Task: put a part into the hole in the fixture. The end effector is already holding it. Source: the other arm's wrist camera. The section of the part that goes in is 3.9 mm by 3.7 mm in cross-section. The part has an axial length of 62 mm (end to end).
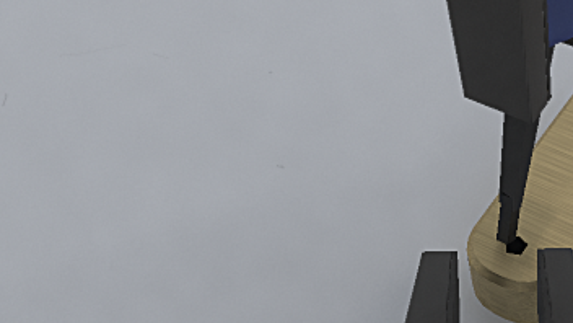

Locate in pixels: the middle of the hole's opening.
(516, 245)
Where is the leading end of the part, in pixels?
(505, 237)
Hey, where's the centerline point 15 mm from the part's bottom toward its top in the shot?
(513, 176)
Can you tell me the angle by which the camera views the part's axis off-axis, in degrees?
49
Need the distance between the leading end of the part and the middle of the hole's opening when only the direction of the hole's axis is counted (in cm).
0.1
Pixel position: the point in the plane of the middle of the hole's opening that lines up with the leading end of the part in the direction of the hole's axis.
(505, 241)
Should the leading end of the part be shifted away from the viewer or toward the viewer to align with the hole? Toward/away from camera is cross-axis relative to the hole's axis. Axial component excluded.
toward
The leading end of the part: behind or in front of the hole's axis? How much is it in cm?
0.1 cm behind
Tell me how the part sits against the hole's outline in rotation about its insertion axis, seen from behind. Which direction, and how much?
Clockwise, 15 degrees
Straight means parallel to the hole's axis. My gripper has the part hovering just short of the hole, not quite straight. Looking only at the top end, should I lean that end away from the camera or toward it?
Toward the camera.
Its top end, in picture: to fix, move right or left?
left
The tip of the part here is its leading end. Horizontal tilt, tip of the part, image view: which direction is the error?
Left
